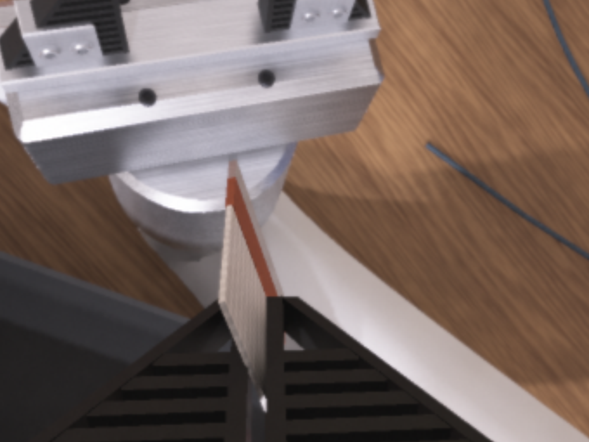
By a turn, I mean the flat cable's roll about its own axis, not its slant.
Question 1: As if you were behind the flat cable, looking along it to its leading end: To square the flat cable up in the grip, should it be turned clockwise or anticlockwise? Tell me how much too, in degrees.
14 deg clockwise
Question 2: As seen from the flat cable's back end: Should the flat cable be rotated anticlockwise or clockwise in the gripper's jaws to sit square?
clockwise
